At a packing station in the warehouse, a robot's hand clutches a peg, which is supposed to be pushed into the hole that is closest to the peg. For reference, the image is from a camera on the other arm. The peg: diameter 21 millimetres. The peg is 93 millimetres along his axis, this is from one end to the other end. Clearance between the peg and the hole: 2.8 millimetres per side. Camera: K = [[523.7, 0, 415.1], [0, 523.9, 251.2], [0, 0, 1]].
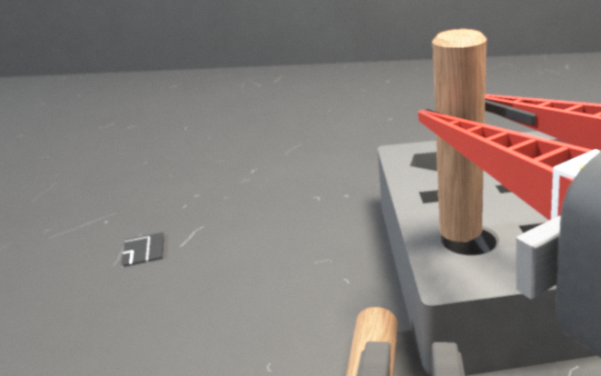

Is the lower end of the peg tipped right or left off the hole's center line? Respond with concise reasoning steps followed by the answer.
Lower end at (460, 232)
50 mm back along its center line: (460, 137)
If it were straight, that would be at (463, 136)
The difference has a component of 3.3 px left
At about 2.28 px/mm, that's 3.3 / 2.28 = 1.4 mm
Its back end leans asin(1.4 / 50) = 2° that way, so its lower end points right
Answer: right

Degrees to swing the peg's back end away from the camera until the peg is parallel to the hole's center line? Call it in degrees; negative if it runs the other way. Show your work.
If it were straight, the peg would be seen about 58° from end-on
It's seen about 57° from end-on
Its back end leans 58 - 57 = 1° toward the camera, so its lower end points away from the camera
Answer: +1

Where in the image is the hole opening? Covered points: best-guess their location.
(469, 239)

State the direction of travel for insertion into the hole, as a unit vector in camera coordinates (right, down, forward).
[0.03, 0.83, 0.56]

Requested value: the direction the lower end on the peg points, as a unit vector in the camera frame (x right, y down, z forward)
[0.06, 0.81, 0.58]

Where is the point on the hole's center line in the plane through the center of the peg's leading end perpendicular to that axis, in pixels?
(470, 231)

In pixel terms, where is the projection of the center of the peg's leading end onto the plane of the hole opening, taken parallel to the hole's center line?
(460, 239)

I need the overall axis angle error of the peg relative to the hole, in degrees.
2°
